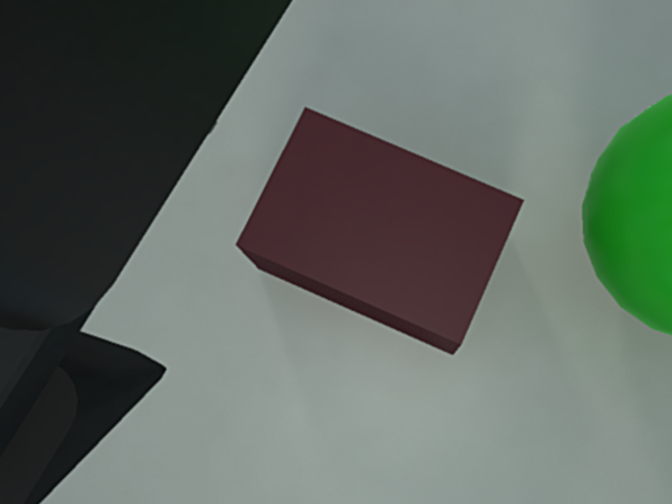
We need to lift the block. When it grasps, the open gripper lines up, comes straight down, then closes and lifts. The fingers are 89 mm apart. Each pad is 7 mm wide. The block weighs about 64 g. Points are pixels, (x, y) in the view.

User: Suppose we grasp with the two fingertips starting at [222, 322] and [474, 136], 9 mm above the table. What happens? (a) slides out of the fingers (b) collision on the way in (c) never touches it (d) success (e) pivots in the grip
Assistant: d
